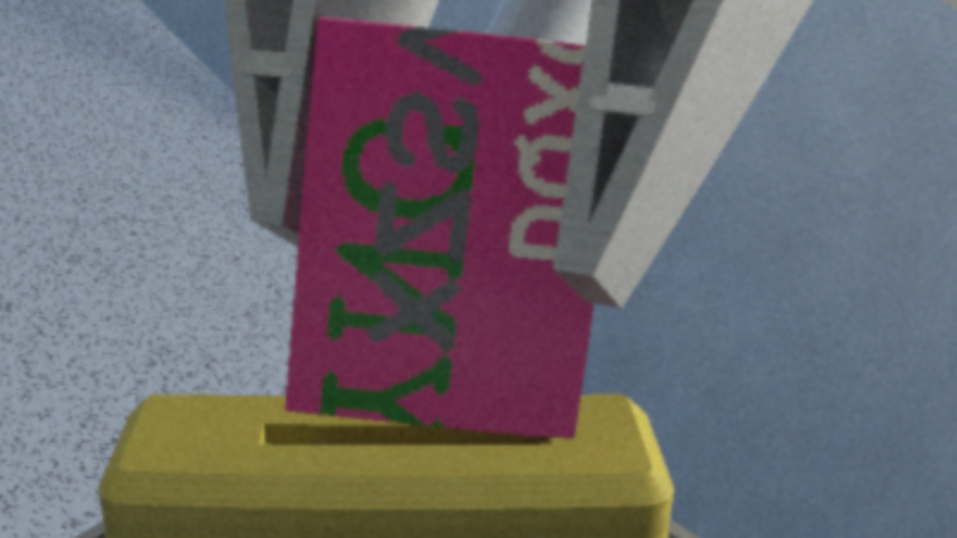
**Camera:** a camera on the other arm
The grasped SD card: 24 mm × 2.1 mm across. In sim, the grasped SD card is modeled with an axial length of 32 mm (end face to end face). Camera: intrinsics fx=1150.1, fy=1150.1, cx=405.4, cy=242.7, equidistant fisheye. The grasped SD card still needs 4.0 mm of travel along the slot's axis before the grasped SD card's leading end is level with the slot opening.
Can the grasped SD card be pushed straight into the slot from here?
No. Swing the grasped SD card's rear end 6 deg left and 11 deg toward the camera, pivoting on its leading end. Move the grasped SD card 2.1 mm left and 4.8 mm away from the camera. Then slide it straight in.
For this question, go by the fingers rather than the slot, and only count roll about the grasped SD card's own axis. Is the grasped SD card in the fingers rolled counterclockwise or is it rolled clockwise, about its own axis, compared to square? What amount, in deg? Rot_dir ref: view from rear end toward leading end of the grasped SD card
Counterclockwise, 24 deg
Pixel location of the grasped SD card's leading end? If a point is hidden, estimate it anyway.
x=430, y=422
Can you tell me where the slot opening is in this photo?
x=405, y=434
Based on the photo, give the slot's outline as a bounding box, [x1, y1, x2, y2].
[259, 423, 552, 444]
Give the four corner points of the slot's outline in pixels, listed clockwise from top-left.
x=263, y=423, x=547, y=423, x=552, y=444, x=259, y=444
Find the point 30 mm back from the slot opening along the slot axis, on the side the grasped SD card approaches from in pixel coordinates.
x=405, y=100
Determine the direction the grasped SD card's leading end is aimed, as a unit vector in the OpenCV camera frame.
[-0.10, 0.98, 0.18]
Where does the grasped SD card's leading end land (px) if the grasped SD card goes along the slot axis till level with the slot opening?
x=429, y=463
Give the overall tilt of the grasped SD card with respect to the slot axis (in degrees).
12 deg
